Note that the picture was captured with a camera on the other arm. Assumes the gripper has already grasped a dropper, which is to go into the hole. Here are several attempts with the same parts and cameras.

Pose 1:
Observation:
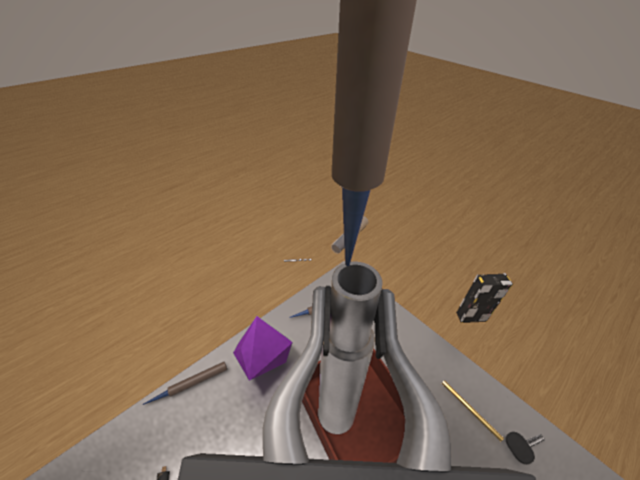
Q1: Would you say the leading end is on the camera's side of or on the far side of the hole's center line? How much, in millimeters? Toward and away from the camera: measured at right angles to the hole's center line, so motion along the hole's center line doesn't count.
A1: far side, 1 mm

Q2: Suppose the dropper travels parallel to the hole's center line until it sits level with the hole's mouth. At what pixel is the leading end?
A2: (346, 275)

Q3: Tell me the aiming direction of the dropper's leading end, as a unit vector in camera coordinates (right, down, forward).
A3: [-0.02, 0.73, 0.69]

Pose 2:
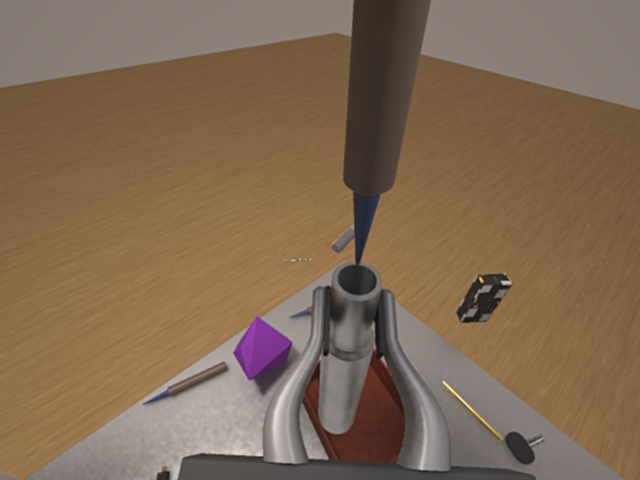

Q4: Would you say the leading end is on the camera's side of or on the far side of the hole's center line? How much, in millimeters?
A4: far side, 4 mm

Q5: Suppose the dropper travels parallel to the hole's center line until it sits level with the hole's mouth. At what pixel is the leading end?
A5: (356, 270)

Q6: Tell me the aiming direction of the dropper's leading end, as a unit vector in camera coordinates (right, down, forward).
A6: [0.00, 0.70, 0.71]

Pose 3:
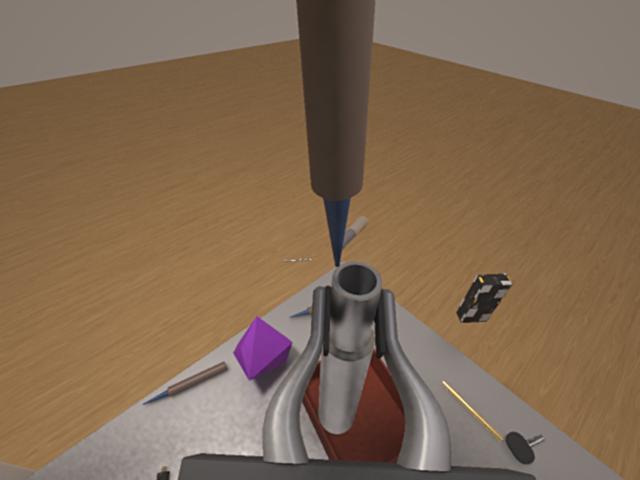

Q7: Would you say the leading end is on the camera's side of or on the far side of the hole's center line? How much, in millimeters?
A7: far side, 2 mm

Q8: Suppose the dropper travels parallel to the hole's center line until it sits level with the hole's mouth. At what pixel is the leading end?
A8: (336, 272)

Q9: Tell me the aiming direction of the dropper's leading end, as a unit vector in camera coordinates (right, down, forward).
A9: [0.04, 0.68, 0.73]

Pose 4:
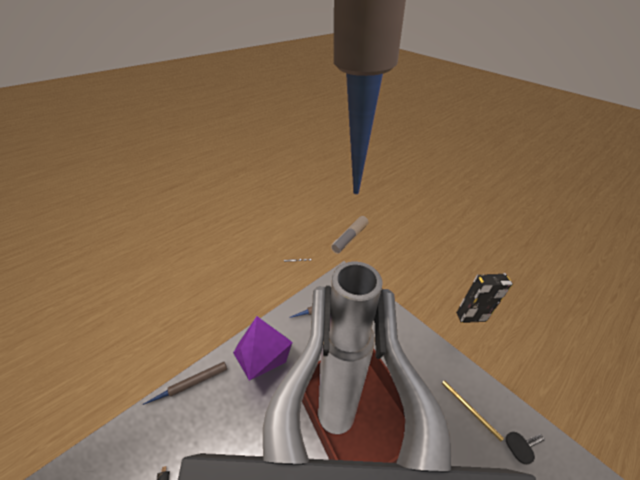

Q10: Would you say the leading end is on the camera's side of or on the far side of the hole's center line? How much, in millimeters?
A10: far side, 6 mm

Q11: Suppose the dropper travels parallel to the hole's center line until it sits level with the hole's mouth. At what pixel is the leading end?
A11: (347, 264)

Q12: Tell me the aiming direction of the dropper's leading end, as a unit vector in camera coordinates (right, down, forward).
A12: [0.02, 0.72, 0.69]

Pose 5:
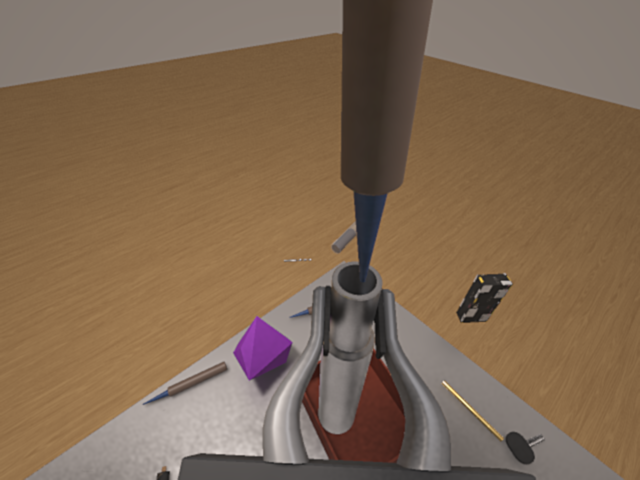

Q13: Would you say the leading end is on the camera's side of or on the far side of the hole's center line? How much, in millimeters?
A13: camera's side, 10 mm

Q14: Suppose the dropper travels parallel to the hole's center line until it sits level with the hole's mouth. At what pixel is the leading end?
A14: (358, 304)

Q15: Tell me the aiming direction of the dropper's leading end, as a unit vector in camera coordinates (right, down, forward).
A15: [0.03, 0.75, 0.66]

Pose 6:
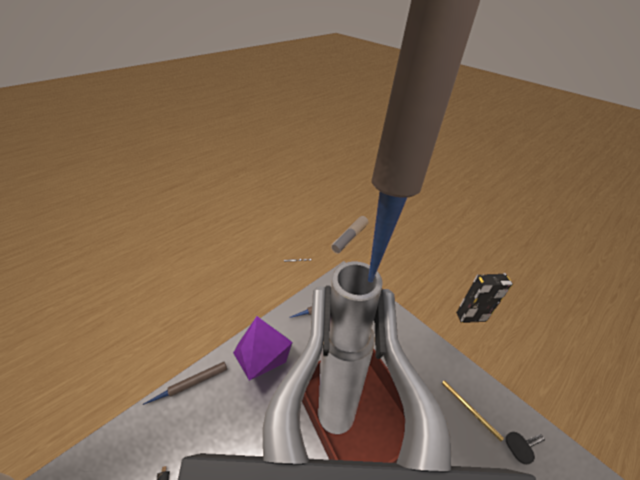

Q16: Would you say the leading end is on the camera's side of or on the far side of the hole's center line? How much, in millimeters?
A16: camera's side, 1 mm

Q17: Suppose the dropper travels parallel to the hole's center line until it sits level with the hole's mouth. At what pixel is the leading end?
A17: (369, 283)

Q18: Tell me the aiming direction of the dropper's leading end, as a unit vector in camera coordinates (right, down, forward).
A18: [-0.12, 0.84, 0.53]
